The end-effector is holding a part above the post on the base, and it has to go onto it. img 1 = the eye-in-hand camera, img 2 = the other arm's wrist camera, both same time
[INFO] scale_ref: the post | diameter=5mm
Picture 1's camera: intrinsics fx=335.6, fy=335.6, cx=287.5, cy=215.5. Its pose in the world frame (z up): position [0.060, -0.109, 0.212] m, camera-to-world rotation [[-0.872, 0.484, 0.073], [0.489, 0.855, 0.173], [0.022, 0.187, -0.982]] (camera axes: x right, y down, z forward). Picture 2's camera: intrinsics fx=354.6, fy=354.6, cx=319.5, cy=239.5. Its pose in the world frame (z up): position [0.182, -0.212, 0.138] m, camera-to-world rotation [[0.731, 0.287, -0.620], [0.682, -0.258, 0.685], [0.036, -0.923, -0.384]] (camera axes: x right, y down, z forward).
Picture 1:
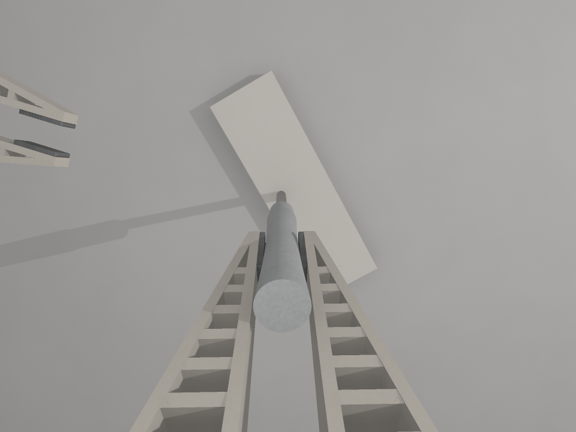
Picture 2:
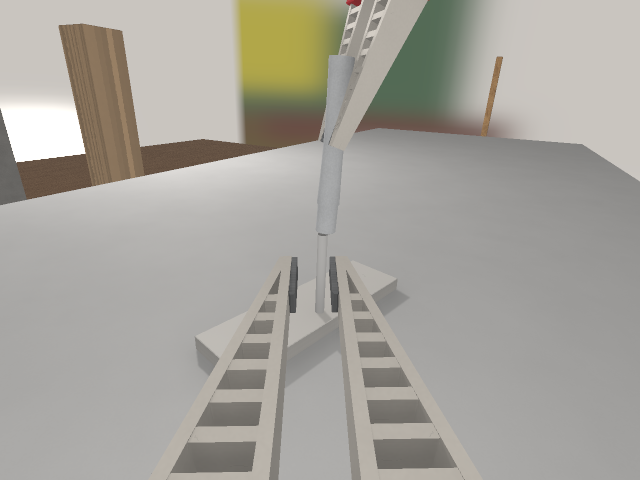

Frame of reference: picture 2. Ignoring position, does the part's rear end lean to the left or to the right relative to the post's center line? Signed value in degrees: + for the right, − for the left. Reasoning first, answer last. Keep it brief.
Leading end at (325, 230)
50 mm back along its center line: (335, 126)
If it were straight, that would be at (330, 126)
The difference has a component of 5.2 px to the right
At about 2.23 px/mm, that's 5.2 / 2.23 = 2.3 mm
Its rear end leans asin(2.3 / 50) = 3° that way, so its leading end points to the left
Final answer: +3
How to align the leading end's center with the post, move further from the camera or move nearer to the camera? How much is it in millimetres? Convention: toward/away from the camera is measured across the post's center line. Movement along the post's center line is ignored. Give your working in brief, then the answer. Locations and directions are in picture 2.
Leading end at (325, 230), post at (322, 234)
Gap along the axis ≈ 1.6 mm
Pushed straight on, it lands at (325, 233)
Its miss has a component of 0.4 px further from the camera
Scale that way ≈ 0.73 px/mm
Offset = 0.4 / 0.73 = 0.5 mm
Final answer: nearer, 0.5 mm
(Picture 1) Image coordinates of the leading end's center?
(281, 213)
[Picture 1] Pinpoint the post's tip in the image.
(281, 209)
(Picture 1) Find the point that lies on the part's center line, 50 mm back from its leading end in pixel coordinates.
(282, 254)
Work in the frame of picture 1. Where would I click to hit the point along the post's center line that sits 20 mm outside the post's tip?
(281, 218)
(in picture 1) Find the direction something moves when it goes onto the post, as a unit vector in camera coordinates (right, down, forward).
[-0.02, -0.19, 0.98]
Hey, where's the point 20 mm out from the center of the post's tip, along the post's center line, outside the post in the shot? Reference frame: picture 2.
(324, 195)
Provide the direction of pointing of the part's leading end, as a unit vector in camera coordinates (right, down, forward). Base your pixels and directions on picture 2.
[-0.08, 0.93, 0.37]
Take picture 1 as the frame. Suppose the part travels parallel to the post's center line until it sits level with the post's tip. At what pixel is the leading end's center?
(281, 212)
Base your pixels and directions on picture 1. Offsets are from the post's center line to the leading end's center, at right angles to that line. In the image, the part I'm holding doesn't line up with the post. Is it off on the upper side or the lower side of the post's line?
lower
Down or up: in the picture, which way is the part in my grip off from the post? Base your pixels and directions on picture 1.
down
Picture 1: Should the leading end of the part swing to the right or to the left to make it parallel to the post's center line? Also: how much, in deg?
0°
